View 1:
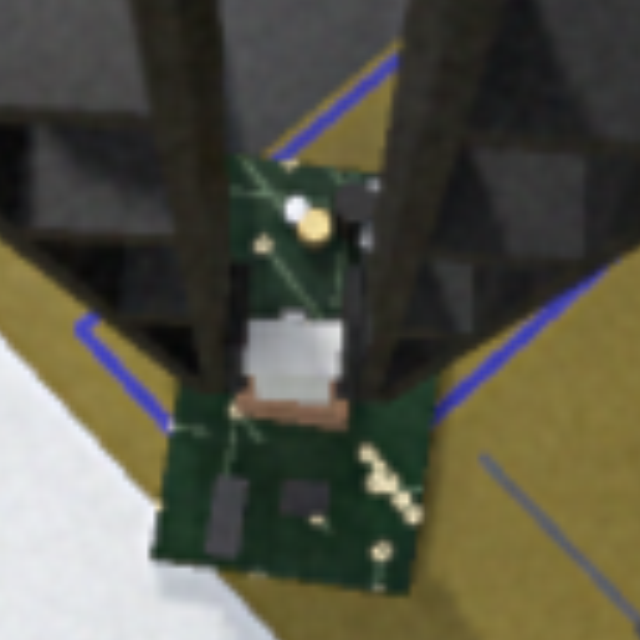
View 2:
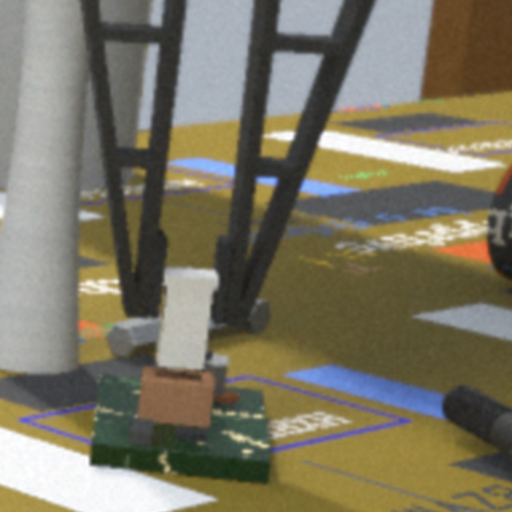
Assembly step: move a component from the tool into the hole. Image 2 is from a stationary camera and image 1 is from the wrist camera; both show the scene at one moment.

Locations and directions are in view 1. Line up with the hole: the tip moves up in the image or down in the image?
up

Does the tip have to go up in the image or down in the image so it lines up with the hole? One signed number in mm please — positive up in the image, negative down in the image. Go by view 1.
2.3
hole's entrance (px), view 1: (297, 365)
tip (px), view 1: (294, 380)
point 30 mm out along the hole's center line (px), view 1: (300, 287)
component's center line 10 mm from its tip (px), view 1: (294, 362)
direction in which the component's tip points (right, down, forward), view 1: [0.01, 0.12, 0.99]
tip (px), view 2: (179, 365)
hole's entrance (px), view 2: (178, 375)
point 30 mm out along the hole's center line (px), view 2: (196, 217)
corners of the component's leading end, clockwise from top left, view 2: (156, 360), (200, 362), (203, 371), (158, 368)
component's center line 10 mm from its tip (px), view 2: (185, 313)
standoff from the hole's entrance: 2.4 mm
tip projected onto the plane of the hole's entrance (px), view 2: (178, 378)
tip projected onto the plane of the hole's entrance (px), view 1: (294, 385)

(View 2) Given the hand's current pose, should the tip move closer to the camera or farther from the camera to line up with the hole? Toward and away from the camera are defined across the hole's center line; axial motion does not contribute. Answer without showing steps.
farther

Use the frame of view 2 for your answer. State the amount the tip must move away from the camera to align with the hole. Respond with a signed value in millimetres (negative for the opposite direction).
2.4
